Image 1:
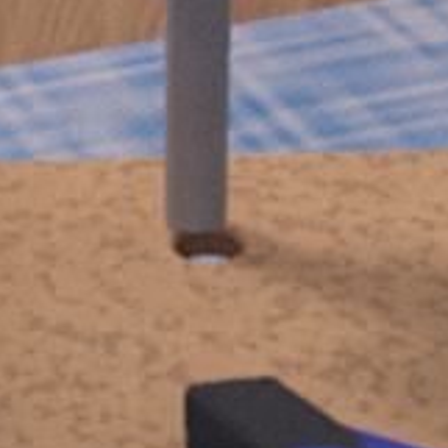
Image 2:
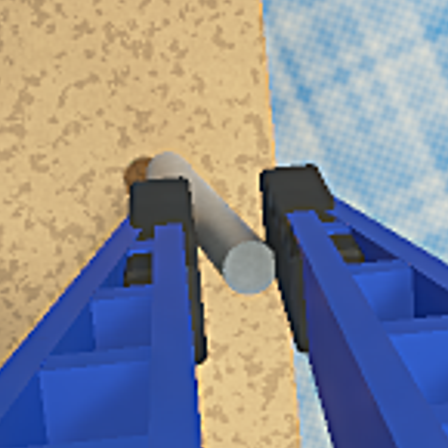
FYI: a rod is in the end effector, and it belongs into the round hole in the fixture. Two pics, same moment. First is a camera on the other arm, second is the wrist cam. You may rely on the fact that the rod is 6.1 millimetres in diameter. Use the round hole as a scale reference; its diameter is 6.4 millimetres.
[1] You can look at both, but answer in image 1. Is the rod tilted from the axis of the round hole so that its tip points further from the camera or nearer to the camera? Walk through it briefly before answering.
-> If it were straight, the rod would be seen about 62° from end-on
It's seen about 71° from end-on
Its rear end leans 71 - 62 = 9° further from the camera, so its tip points nearer to the camera
Answer: Nearer

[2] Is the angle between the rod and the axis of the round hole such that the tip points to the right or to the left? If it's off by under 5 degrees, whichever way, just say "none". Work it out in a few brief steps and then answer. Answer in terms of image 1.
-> Tip at x=195, y=221
20 mm back along its center line: x=197, y=19
If it were straight, that would be at x=199, y=30
The difference has a component of 1.8 px to the left
At about 10.96 px/mm, that's 1.8 / 10.96 = 0.2 mm
Its rear end leans asin(0.2 / 20) = 1° that way, so its tip points to the right
Answer: none

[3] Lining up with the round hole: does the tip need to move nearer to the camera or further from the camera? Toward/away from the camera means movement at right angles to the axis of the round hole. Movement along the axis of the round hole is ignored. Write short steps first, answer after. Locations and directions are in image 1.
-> Image 1: tip at x=195, y=221, round hole at x=208, y=243
Image 2: tip at x=167, y=172, round hole at x=145, y=181
Let g be the gap along the axis, d the offset away from image 1's camera, and s the offset to the right in image 1
s ≈ -1.3 mm
In image 1 it looks 2.1 mm out along the axis: 0.88 g + 0.48 d = 2.1
In image 2 it looks 3.1 mm across the axis (right is positive): 1.0 d + 0.07 s = 3.1
Solving: g = 0.6 mm, d = 3.2 mm
Answer: Nearer

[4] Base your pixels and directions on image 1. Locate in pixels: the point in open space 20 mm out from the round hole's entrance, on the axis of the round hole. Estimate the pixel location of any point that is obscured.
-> x=213, y=51

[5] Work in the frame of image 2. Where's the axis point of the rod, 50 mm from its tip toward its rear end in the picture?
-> x=248, y=266

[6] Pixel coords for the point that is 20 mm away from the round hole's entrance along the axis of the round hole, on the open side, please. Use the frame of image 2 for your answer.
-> x=144, y=216

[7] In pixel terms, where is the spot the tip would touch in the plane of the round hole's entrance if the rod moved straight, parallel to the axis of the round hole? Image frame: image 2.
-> x=167, y=171

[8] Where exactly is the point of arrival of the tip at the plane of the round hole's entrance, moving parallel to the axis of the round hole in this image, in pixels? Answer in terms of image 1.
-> x=195, y=227

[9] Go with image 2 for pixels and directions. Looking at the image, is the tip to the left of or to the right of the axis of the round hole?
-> Right

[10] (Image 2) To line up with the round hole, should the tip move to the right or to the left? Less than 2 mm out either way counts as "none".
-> Left

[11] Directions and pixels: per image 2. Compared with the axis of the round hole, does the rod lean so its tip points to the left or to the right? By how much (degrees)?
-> Left, 10 degrees

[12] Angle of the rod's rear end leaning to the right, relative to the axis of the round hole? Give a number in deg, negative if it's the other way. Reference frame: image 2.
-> 10

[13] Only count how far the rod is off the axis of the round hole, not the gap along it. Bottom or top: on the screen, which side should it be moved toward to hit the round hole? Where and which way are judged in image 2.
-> bottom
